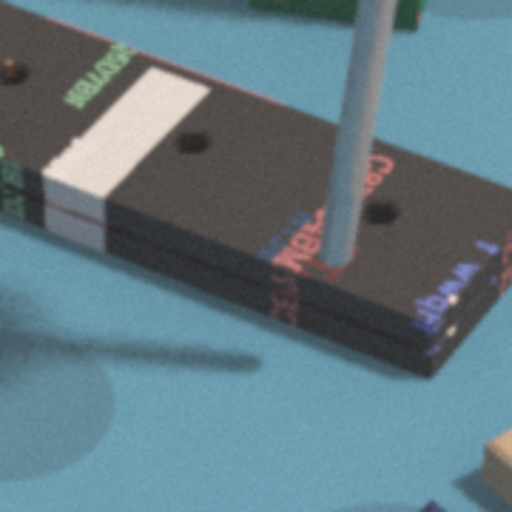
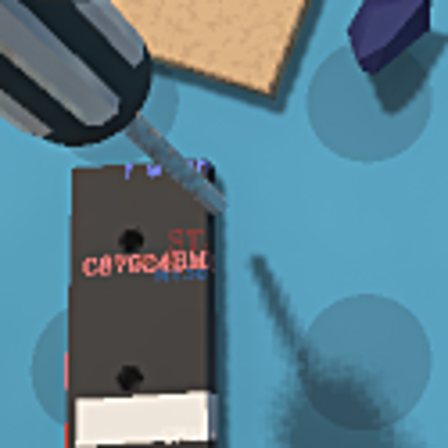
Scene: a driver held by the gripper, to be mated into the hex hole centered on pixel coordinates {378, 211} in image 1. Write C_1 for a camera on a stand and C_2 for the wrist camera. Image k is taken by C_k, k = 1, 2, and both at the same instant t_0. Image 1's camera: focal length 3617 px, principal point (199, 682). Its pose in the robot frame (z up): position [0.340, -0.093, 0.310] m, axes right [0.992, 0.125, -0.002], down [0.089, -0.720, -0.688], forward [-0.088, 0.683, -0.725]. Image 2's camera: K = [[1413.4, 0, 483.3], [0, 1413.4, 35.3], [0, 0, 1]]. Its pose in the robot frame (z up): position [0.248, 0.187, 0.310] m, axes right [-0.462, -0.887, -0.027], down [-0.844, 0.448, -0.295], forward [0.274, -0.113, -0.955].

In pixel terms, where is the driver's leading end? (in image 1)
(334, 258)
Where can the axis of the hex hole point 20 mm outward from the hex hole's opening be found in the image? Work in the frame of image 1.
(385, 70)
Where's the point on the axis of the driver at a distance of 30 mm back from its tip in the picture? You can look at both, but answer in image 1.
(372, 33)
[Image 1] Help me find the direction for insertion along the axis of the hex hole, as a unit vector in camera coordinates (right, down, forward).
[0.00, 0.69, 0.73]
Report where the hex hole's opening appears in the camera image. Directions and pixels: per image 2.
(131, 241)
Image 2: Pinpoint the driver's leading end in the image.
(218, 205)
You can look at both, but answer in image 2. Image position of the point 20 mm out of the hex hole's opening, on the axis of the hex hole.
(101, 223)
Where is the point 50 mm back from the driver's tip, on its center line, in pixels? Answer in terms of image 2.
(128, 121)
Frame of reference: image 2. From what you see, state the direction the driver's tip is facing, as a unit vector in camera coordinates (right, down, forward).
[0.10, 0.37, 0.92]
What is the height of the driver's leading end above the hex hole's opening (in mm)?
7.9 mm
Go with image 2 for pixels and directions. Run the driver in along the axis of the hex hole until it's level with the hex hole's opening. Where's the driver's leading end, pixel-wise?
(227, 213)
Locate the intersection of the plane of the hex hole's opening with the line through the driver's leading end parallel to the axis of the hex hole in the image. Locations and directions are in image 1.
(332, 312)
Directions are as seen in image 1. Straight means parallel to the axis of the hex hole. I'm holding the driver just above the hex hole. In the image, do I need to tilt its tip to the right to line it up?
Yes
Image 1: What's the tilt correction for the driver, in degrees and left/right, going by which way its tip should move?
6° right
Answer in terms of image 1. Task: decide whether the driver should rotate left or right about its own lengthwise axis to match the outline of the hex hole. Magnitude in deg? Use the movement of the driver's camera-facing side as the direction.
Can't tell exactly from this view: probably between 20° left and 12° right. A closer look or another angle would help.
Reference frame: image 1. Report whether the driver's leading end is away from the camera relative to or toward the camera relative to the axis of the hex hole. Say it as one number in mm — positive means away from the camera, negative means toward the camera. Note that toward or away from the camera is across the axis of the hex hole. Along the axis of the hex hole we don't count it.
-18.0
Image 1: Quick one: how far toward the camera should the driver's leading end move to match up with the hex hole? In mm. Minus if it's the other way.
-18.0
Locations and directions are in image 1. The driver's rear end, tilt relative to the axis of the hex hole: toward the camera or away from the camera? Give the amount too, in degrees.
Away, 1°
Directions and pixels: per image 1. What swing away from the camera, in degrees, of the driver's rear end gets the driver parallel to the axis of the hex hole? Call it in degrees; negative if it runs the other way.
-1
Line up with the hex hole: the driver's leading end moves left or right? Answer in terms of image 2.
Left
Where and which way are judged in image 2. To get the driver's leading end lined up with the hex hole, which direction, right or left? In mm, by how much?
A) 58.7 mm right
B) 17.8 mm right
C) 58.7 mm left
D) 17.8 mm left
D
